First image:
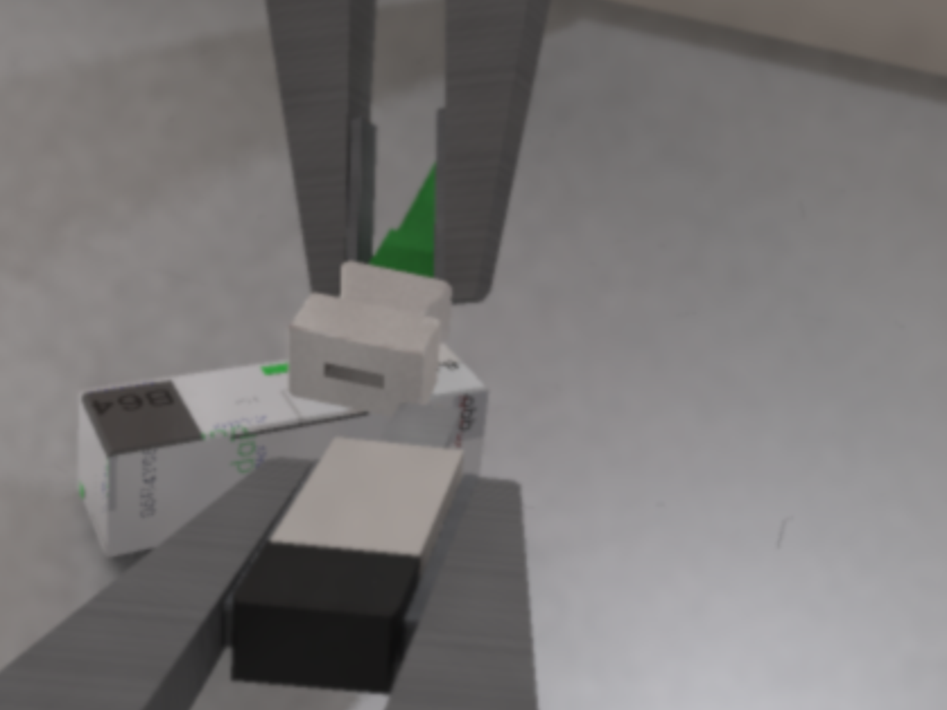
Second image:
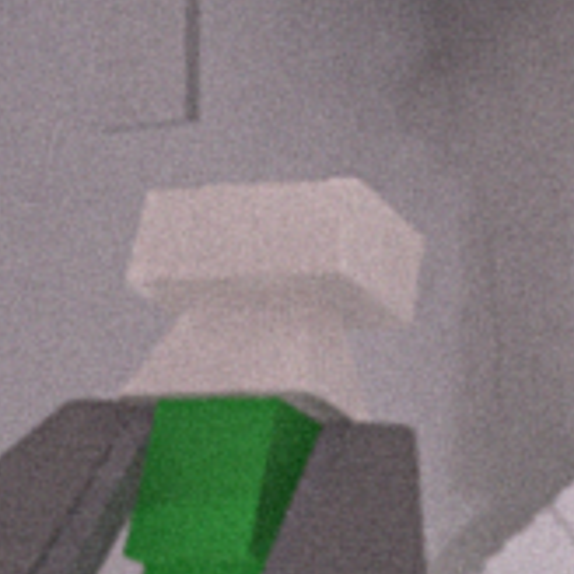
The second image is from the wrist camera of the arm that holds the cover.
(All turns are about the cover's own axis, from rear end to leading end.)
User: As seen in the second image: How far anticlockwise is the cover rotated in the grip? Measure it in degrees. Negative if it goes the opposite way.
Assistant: +21

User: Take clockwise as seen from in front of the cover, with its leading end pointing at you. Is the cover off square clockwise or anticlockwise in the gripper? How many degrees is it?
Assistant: clockwise, 21 deg

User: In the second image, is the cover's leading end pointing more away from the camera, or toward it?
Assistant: away

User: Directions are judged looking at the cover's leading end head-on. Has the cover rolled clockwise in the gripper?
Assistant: yes

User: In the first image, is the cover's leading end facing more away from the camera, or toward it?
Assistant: toward
